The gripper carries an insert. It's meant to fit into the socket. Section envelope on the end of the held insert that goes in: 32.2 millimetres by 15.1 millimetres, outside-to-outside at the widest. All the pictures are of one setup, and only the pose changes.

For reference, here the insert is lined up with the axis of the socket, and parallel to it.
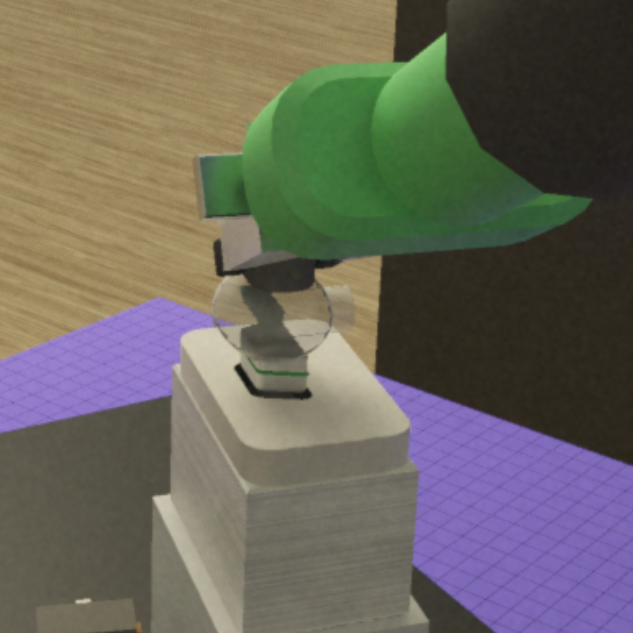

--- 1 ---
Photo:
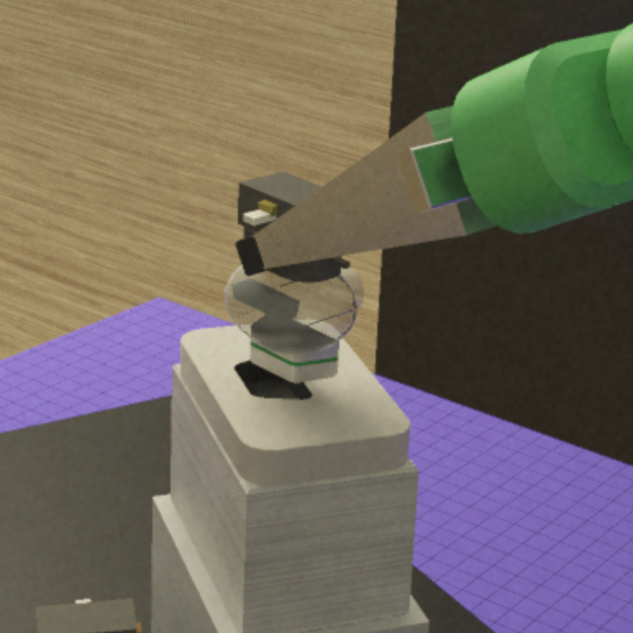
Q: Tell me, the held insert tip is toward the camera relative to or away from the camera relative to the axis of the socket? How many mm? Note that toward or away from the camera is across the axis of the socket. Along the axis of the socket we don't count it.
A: 3 mm toward

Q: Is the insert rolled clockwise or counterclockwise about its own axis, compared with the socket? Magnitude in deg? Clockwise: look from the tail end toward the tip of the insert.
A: 25° counterclockwise

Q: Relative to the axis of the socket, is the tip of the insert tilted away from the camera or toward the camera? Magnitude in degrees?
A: 0°

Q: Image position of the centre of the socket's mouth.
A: (270, 377)

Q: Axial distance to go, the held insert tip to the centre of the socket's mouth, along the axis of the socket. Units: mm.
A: 6 mm

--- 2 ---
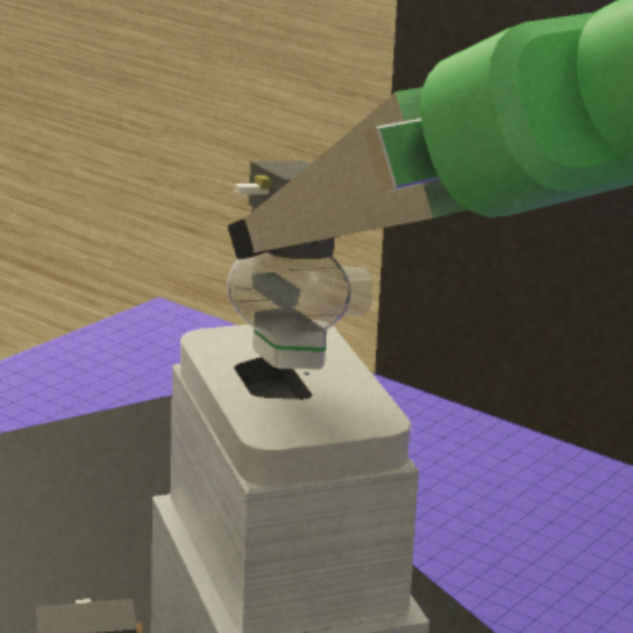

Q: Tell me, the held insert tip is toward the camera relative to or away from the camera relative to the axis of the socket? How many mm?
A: 12 mm toward

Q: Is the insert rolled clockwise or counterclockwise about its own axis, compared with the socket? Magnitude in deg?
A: 3° counterclockwise

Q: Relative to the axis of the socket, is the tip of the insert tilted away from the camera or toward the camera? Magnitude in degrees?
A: 9° toward

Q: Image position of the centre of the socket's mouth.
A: (270, 377)

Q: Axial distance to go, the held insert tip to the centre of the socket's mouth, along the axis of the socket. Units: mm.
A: 13 mm

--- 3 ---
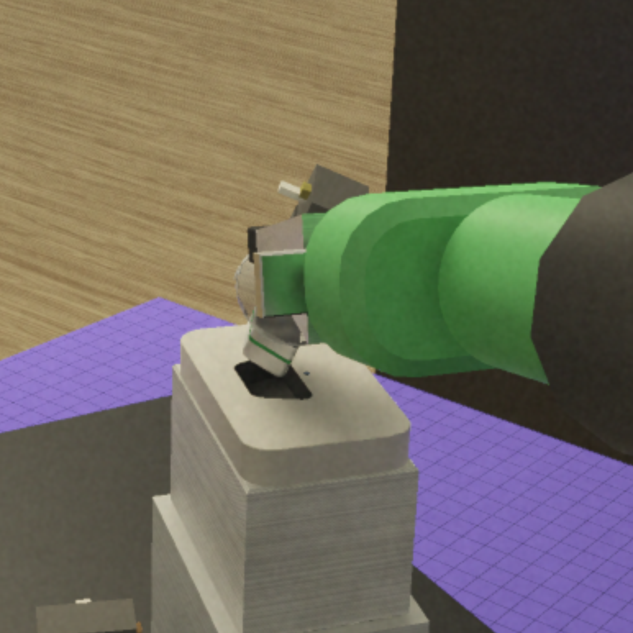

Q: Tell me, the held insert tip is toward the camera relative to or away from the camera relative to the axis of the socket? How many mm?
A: 6 mm away

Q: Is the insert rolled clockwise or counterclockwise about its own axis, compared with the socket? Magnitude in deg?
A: 20° clockwise

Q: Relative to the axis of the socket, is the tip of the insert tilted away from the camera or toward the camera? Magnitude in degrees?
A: 5° away

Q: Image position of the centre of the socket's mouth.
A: (270, 377)

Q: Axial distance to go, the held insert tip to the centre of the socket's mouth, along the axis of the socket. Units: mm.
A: 8 mm

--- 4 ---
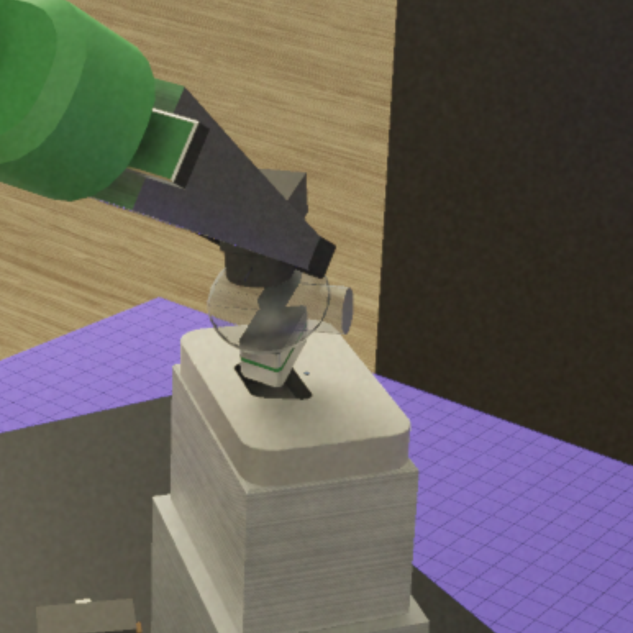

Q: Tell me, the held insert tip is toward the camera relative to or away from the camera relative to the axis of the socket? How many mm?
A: 5 mm toward

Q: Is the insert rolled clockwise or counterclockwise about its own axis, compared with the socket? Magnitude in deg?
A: 33° clockwise

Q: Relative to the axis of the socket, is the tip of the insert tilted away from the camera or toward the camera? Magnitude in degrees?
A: 6° away

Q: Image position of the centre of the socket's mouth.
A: (270, 377)

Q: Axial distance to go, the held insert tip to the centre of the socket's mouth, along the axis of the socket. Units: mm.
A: 8 mm

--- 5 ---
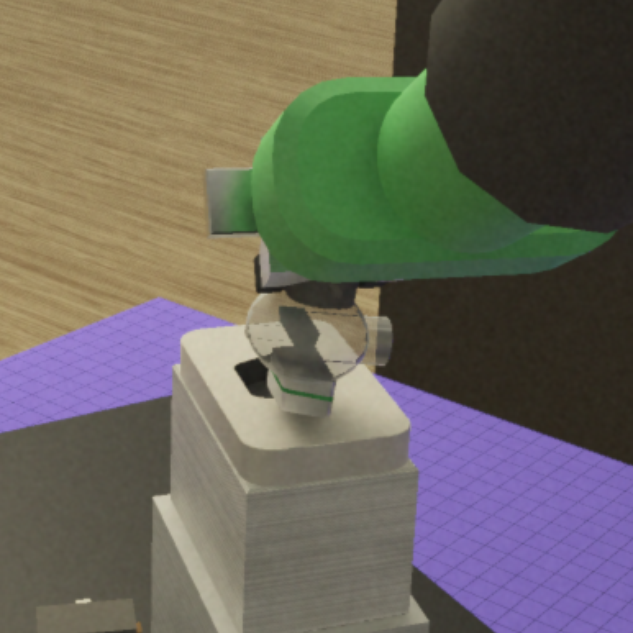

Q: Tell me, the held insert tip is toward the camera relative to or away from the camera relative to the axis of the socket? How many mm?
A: 24 mm toward

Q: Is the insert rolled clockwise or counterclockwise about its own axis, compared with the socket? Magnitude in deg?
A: 6° clockwise

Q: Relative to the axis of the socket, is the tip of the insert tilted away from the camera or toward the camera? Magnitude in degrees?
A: 5° toward

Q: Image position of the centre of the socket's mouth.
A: (270, 377)

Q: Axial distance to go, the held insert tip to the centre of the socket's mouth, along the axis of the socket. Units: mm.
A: 5 mm

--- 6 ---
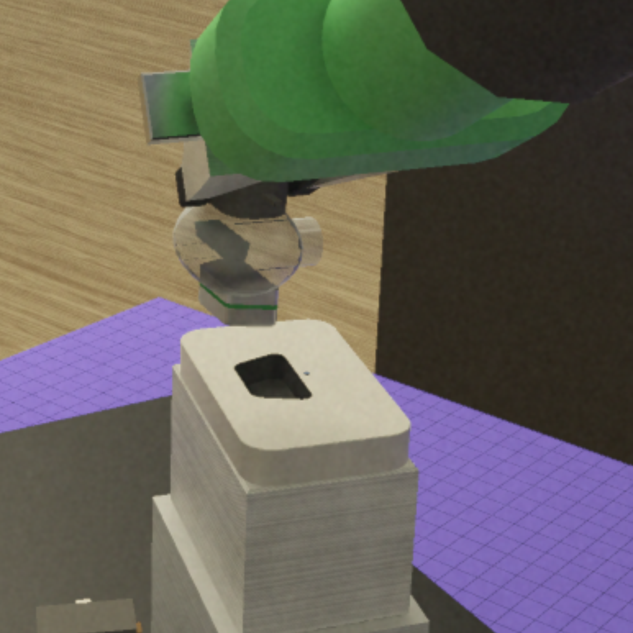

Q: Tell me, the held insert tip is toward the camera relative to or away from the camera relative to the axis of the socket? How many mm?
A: 16 mm toward

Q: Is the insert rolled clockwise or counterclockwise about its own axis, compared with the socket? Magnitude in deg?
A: 8° counterclockwise

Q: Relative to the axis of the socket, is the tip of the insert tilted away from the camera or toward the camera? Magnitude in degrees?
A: 2° toward

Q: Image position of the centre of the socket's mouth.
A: (270, 377)

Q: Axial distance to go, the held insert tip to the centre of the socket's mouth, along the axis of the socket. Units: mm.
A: 30 mm
